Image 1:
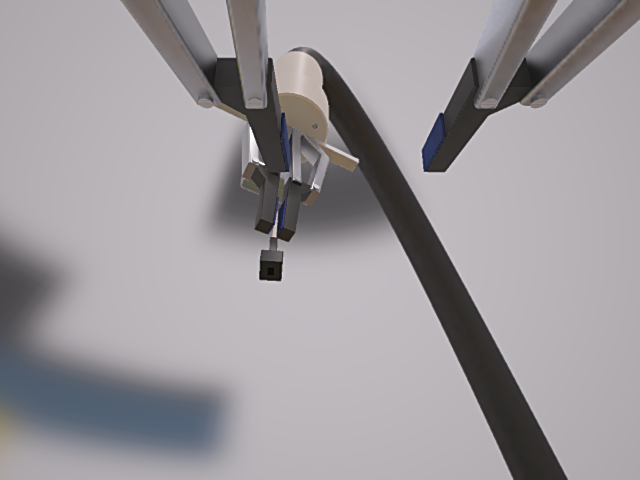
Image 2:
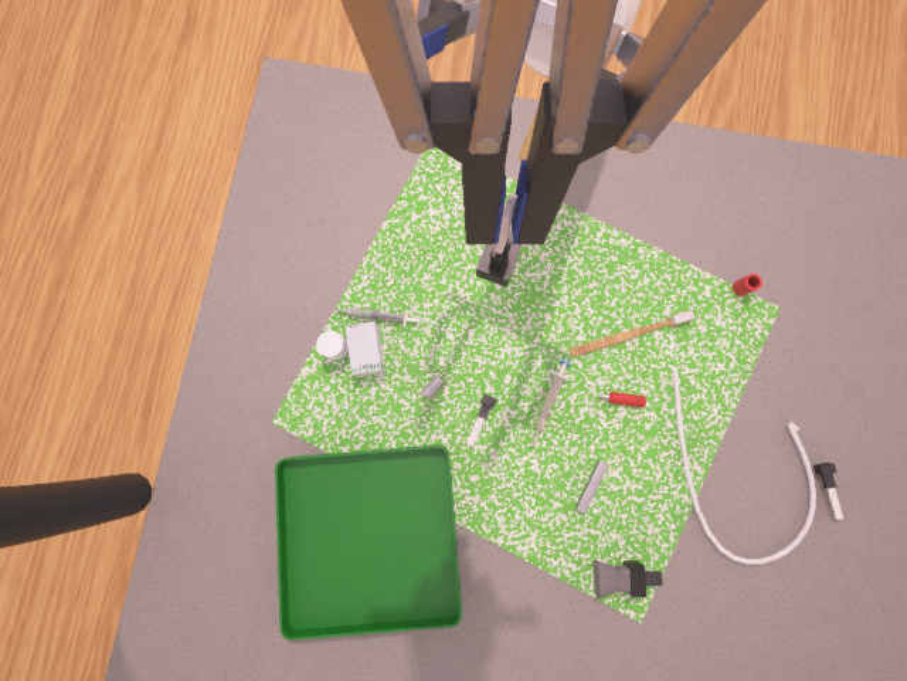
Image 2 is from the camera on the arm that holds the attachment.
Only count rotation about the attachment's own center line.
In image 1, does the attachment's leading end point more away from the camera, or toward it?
toward
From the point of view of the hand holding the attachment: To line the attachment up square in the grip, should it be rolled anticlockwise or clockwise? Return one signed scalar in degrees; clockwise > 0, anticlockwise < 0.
-21.8
